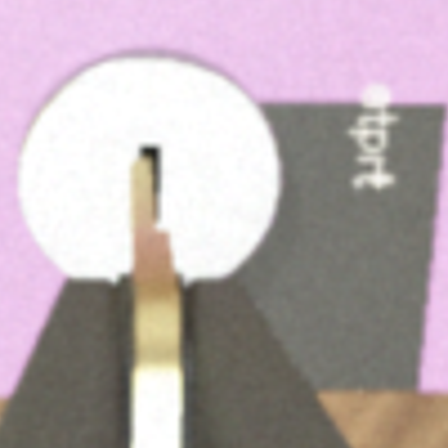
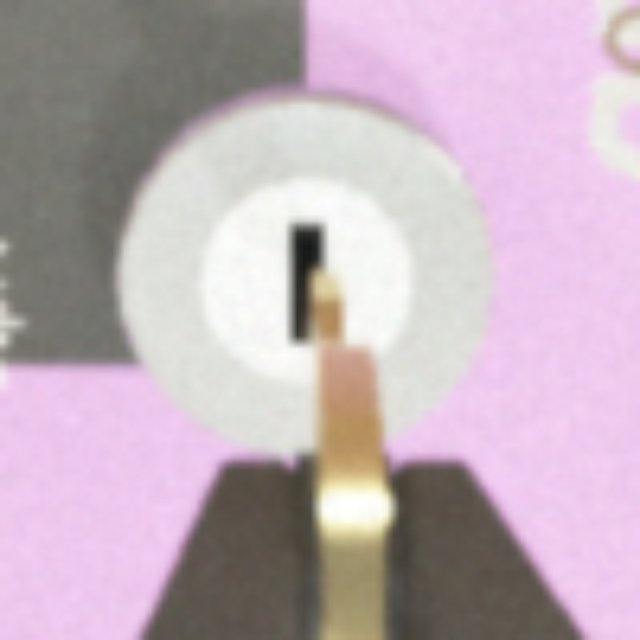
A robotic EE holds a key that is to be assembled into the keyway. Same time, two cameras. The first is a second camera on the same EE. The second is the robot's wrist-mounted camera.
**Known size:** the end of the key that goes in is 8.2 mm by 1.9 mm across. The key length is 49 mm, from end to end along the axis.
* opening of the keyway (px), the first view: (149, 184)
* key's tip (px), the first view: (138, 189)
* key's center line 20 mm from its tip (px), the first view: (144, 270)
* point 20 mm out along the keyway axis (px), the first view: (160, 275)
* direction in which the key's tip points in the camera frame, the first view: [0.00, -0.41, 0.91]
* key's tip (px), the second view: (325, 299)
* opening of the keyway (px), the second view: (307, 282)
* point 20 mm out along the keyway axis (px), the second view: (308, 371)
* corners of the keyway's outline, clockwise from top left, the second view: (288, 220), (326, 220), (325, 344), (288, 343)
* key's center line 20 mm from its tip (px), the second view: (334, 410)
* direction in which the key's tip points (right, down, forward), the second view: [0.00, -0.41, 0.91]
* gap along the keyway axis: 2.4 mm
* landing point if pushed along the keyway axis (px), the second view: (325, 289)
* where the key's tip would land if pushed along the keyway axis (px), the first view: (137, 179)
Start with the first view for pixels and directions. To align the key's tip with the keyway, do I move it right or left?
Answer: right
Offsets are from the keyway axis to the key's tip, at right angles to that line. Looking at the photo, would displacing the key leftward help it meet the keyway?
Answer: No
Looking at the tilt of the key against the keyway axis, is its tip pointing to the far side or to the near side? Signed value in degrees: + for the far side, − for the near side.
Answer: 4
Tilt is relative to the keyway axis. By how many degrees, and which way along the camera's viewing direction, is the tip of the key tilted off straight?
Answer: 4° away from the camera
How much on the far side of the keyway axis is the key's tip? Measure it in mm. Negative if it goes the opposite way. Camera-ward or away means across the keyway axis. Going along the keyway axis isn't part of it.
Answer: -0.6
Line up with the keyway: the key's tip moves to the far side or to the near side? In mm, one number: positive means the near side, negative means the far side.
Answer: -0.6
